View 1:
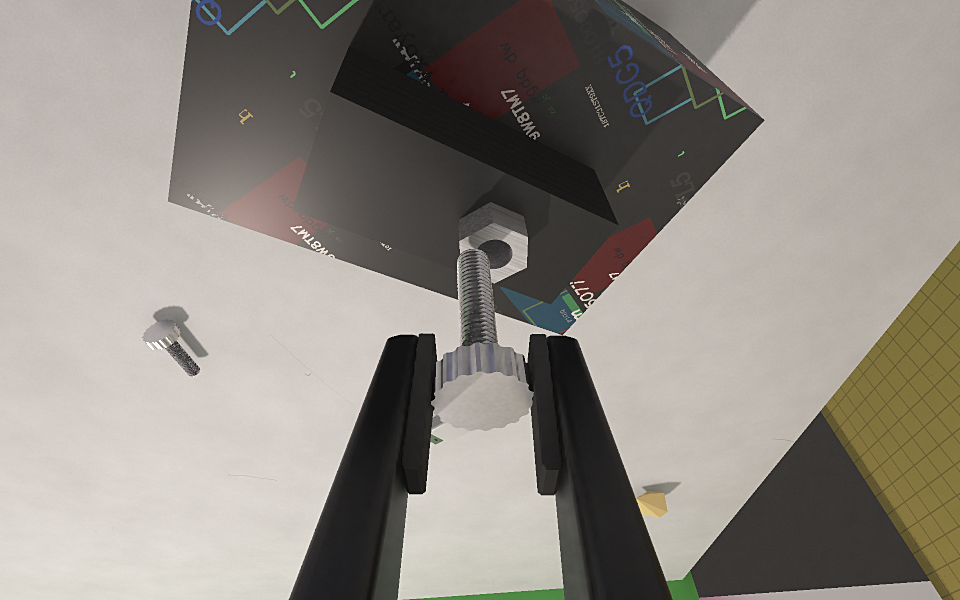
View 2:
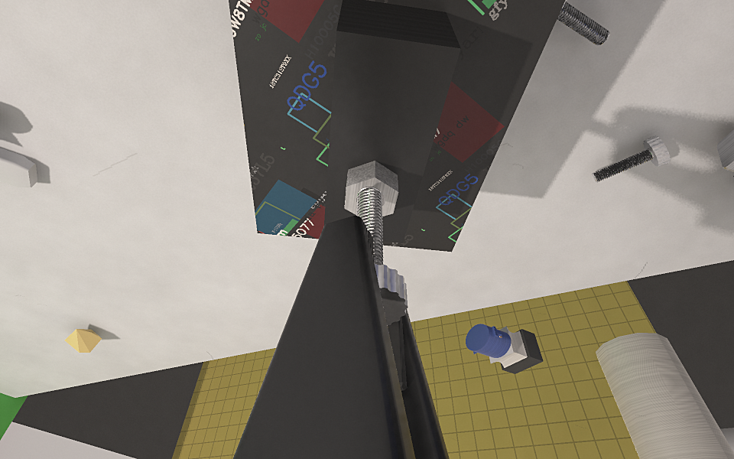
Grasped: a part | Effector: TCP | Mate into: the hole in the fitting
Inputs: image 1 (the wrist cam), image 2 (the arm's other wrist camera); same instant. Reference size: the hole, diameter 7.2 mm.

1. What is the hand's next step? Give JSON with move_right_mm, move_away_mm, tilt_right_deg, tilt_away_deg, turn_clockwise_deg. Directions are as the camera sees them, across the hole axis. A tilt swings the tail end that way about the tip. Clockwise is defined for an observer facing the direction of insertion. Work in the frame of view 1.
{"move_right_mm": 4.0, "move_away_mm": 1.6, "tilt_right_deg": 0, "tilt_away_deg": 0, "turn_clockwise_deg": 0}
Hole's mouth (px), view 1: (493, 254)
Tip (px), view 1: (472, 260)
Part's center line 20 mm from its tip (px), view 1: (478, 343)
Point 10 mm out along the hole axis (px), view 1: (498, 290)
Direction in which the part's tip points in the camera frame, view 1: [-0.06, -0.70, 0.72]
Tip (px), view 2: (369, 195)
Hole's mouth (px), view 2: (370, 200)
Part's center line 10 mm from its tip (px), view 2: (369, 225)
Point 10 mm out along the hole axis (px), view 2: (370, 229)
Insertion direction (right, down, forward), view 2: [0.02, -0.72, 0.69]
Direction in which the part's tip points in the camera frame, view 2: [0.02, -0.72, 0.69]
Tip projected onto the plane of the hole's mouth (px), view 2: (369, 187)
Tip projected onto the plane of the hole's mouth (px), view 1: (472, 250)
